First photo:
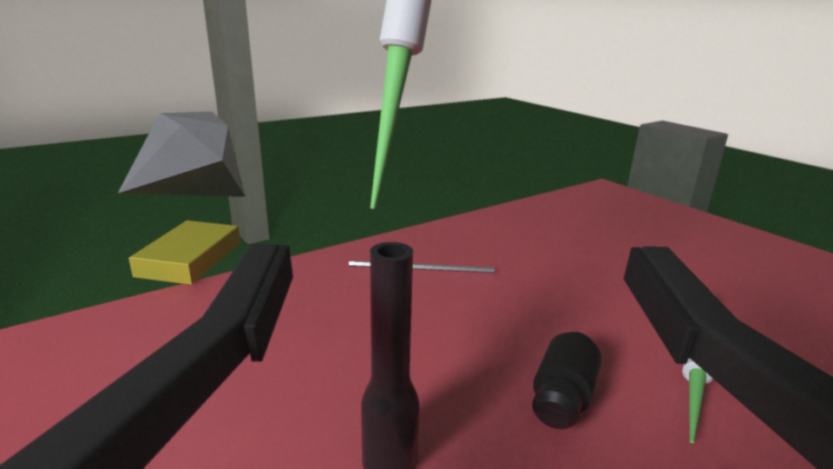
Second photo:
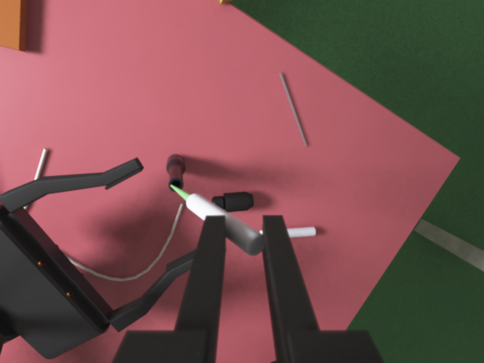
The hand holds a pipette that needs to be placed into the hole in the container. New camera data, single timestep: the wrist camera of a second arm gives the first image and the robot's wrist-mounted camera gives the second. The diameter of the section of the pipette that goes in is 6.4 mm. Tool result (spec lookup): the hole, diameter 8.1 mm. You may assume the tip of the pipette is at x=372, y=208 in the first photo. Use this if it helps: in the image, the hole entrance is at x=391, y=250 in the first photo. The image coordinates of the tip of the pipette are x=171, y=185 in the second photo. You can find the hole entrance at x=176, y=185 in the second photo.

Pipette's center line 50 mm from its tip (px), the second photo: x=199, y=205
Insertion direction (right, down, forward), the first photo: [-0.03, 0.91, 0.42]
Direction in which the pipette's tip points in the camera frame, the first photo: [-0.18, 0.98, 0.09]

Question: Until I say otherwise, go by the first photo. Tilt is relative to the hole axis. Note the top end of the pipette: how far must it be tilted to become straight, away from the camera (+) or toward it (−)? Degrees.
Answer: -18.7°

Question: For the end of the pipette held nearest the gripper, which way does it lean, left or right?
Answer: right

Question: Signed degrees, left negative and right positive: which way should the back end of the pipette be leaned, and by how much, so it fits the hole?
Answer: -9.9°
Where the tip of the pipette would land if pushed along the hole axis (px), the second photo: x=171, y=180
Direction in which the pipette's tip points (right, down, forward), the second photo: [-0.55, -0.24, 0.80]
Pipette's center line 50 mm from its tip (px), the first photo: x=406, y=15

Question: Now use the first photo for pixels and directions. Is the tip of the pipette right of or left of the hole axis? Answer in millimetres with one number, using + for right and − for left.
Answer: -5
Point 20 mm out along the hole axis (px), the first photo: x=392, y=182
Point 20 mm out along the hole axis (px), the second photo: x=176, y=193
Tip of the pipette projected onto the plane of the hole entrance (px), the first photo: x=373, y=252

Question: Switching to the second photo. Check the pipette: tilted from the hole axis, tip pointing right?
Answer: No

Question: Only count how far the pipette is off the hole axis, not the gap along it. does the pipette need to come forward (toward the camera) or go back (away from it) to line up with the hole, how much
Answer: back, 4 mm

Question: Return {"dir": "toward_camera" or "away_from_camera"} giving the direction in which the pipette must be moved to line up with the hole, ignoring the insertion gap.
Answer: {"dir": "away_from_camera"}

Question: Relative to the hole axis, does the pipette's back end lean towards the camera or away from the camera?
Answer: Towards

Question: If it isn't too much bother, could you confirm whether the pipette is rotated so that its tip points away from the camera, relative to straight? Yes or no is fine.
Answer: Yes
